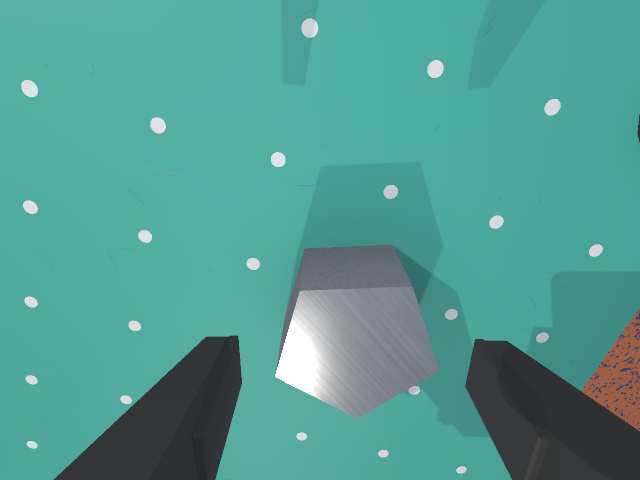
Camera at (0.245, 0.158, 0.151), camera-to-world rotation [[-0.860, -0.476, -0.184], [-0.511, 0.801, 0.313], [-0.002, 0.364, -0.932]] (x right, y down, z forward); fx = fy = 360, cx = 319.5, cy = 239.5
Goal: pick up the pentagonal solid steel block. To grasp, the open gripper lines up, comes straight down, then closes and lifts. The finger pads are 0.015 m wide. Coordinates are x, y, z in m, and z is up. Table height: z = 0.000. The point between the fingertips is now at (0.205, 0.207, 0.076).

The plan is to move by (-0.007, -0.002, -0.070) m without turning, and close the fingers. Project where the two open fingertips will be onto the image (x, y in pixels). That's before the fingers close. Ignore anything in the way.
(288, 255) and (422, 257)

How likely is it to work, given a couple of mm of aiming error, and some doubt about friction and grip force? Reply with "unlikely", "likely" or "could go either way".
could go either way
